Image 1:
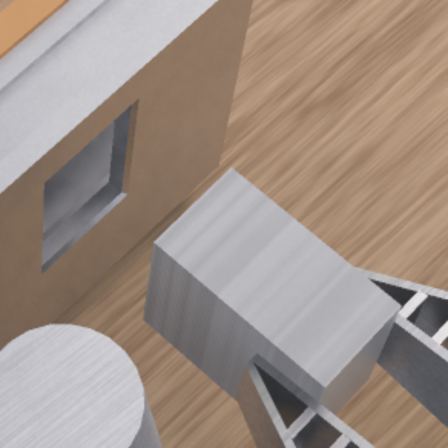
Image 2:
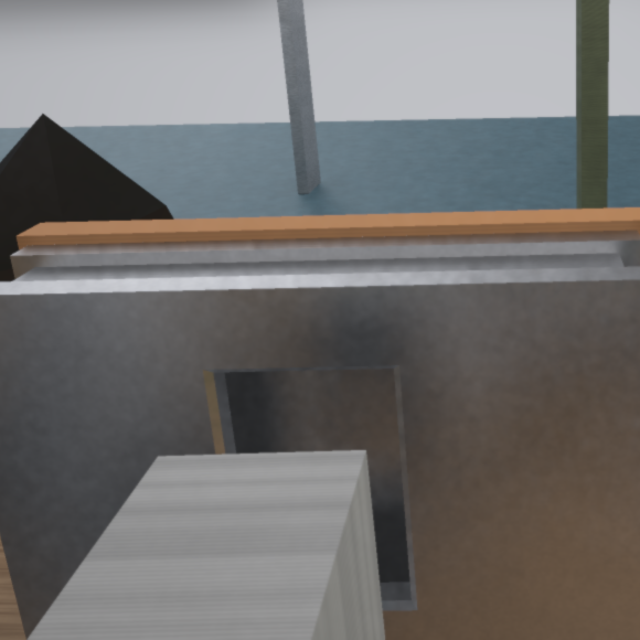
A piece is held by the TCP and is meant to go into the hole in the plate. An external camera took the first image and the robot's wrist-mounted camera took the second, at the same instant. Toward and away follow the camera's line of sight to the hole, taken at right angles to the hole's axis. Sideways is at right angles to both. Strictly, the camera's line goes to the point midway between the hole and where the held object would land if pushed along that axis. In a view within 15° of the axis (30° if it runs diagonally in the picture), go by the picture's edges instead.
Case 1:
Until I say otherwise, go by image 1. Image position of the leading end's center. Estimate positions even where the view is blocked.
(185, 245)

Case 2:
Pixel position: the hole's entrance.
(88, 189)

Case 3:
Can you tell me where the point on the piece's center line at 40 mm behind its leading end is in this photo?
(338, 374)

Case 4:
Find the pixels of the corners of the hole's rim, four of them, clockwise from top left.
(47, 182), (135, 103), (124, 195), (44, 269)

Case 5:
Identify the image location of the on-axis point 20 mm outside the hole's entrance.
(159, 249)

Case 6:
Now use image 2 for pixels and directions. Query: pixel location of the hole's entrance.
(315, 495)

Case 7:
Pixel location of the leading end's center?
(282, 592)

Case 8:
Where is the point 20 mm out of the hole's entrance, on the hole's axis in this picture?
(277, 598)

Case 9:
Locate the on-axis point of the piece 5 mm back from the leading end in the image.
(269, 626)

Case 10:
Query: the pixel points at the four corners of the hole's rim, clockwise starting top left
(210, 375), (392, 372), (410, 605), (245, 607)

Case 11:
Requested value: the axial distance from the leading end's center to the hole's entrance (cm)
2.47 cm

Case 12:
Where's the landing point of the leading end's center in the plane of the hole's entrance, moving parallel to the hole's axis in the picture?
(328, 466)

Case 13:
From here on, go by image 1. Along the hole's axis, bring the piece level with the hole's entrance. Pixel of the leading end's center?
(97, 170)

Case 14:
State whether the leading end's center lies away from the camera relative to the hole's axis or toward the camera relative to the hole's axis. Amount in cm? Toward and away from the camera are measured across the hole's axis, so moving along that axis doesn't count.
toward, 0.37 cm

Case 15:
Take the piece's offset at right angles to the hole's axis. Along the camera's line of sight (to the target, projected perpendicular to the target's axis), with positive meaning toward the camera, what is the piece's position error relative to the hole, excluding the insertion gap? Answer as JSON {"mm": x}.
{"mm": 3.7}
